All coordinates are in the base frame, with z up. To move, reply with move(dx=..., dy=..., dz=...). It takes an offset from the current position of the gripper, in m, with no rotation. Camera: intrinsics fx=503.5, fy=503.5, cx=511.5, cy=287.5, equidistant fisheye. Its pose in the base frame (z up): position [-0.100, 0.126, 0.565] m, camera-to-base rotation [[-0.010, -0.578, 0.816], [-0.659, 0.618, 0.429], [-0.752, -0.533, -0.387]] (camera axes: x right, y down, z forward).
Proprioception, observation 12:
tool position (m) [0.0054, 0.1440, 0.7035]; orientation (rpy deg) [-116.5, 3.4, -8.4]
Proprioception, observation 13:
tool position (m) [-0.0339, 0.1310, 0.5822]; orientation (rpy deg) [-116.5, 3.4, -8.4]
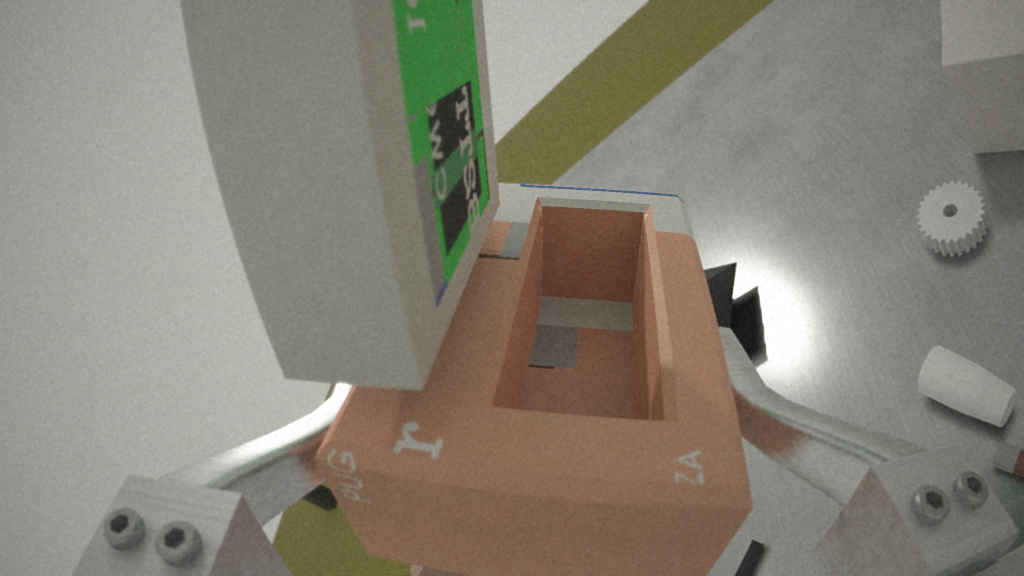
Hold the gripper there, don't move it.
move(dx=0.0000, dy=0.0000, dz=0.0000)
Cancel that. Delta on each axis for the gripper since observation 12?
[-0.0393, -0.0130, -0.1213]
